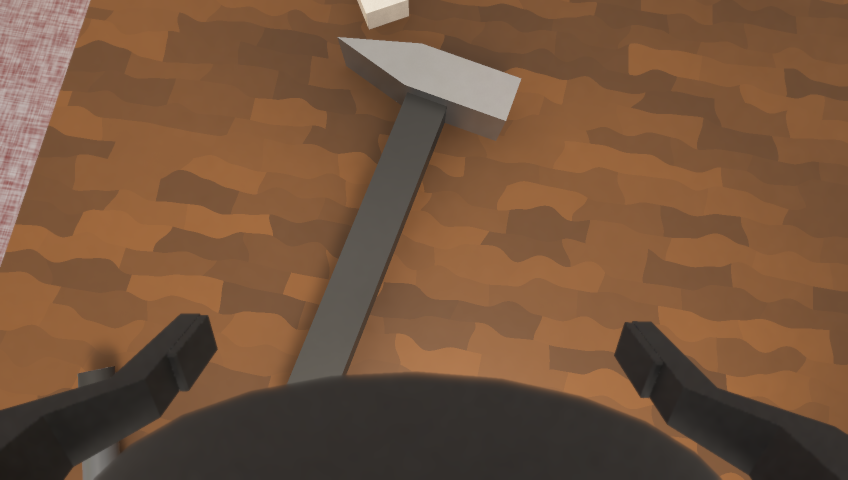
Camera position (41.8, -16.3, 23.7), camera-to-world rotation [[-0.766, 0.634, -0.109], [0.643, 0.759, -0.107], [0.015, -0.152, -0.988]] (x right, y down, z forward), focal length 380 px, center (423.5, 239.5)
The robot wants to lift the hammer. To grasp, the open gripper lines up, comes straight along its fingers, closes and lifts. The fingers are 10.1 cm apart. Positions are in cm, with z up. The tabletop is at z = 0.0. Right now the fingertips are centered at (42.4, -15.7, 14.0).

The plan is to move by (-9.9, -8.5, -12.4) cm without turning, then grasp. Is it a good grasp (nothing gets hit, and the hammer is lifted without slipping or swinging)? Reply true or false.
true
